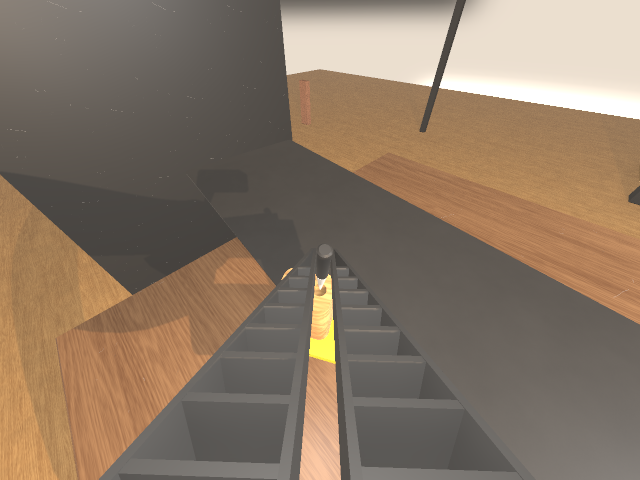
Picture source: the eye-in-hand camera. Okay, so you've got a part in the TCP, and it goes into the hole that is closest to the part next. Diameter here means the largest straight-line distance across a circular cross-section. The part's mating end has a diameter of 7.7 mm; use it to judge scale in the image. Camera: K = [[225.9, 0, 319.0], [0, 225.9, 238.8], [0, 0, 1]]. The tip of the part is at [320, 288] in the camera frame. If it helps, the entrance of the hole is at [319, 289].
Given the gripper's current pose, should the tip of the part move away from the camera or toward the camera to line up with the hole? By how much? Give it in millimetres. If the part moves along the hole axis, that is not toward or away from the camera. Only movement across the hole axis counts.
Toward, 1 mm
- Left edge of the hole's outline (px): [312, 289]
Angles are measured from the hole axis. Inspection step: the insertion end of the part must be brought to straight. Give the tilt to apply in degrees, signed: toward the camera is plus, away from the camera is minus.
18°
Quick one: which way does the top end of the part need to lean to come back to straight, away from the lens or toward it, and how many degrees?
Away from the lens, 18°
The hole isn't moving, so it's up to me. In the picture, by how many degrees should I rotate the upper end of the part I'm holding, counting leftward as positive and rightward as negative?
2°
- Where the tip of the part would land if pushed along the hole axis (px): [320, 288]
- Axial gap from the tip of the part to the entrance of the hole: 0 mm
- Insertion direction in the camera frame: [0.01, 0.71, 0.70]
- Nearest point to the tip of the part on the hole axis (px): [319, 289]
